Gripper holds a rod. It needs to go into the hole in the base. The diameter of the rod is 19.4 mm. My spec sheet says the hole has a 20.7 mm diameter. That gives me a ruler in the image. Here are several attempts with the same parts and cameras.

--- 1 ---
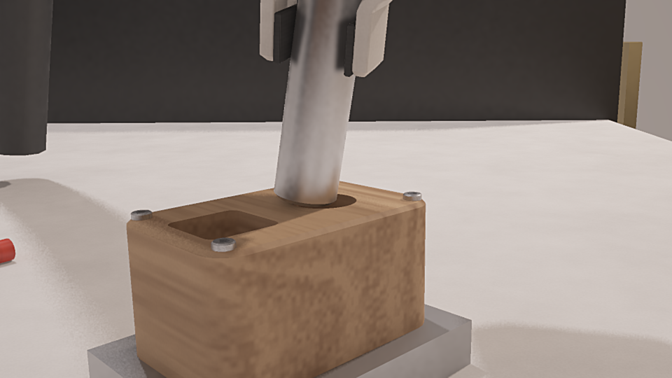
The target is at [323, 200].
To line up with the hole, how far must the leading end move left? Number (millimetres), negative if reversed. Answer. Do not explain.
-5.8
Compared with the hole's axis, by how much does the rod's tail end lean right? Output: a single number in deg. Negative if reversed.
+9
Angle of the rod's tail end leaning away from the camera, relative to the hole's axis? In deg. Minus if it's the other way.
-3

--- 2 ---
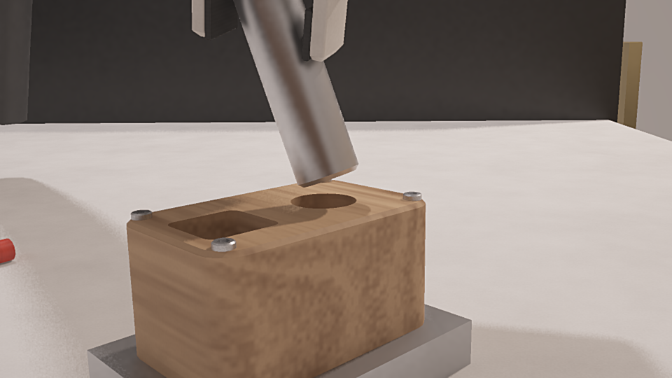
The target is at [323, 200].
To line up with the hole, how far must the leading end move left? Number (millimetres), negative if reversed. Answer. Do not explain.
+2.0
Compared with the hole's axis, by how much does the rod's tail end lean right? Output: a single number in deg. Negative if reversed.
-18
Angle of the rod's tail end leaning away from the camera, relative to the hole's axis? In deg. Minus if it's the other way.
+9

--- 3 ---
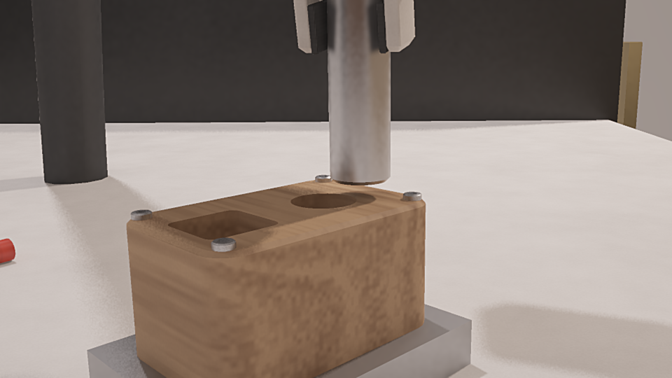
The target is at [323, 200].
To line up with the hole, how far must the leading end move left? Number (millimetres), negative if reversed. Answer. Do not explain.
+11.7
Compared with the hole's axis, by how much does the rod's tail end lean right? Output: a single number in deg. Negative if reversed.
0
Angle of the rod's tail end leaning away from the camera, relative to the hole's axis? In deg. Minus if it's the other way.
0

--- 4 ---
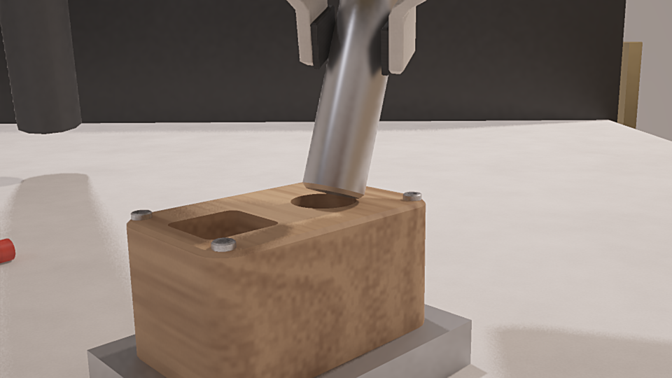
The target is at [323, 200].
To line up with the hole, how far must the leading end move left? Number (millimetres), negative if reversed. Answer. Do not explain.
+2.8
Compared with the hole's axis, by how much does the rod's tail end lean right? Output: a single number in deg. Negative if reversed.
+13
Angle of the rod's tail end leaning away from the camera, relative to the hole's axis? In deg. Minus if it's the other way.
+16

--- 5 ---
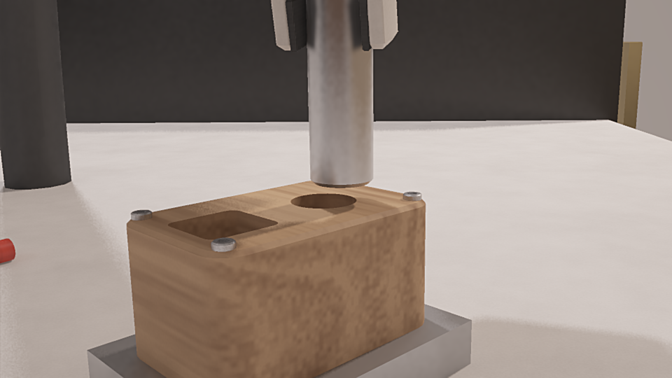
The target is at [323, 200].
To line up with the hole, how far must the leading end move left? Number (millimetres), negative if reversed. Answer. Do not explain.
+5.8
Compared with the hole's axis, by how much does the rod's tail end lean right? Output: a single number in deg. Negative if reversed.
0
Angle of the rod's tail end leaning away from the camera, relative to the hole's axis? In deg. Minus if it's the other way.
0

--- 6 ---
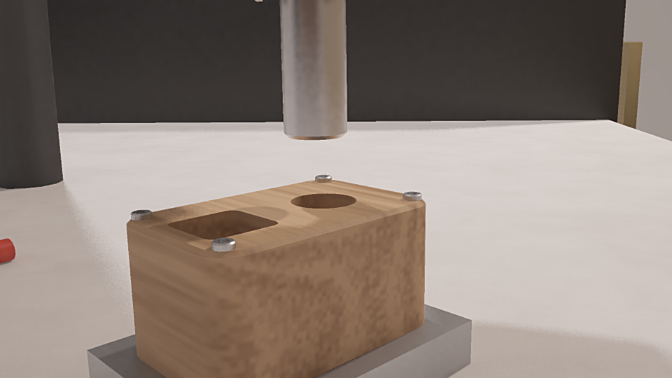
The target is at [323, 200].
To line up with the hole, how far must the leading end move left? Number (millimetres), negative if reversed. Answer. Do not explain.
-2.0
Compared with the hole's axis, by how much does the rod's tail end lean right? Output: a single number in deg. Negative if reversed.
0
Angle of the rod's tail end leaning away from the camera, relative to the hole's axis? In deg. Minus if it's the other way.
0

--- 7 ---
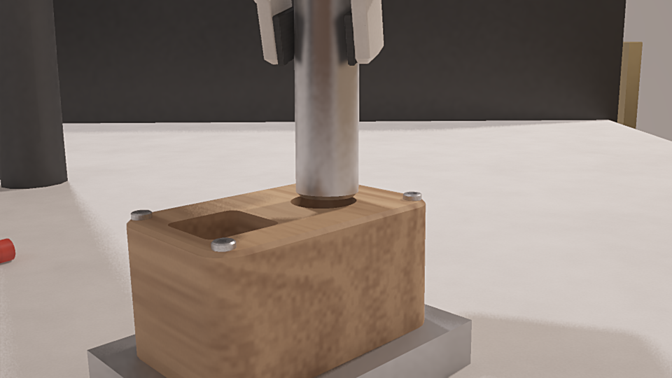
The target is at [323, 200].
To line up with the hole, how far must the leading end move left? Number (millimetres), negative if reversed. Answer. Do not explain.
+1.1
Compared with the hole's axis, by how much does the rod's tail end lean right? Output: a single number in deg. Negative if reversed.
+1
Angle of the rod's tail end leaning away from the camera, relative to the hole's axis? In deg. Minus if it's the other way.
+3

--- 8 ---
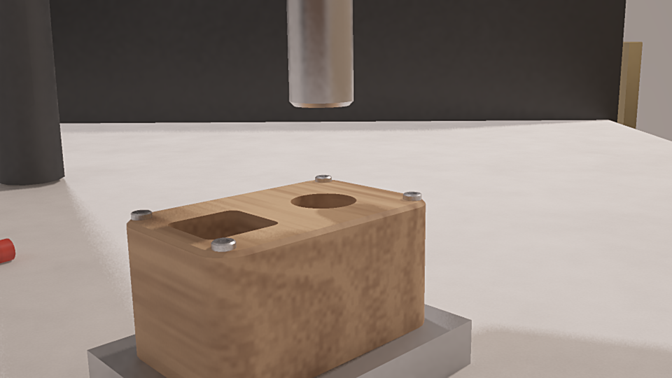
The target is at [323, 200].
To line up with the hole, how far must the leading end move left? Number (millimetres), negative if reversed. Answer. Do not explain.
0.0
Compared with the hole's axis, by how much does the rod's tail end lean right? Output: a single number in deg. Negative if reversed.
0
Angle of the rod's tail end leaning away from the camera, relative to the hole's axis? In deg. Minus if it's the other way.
0
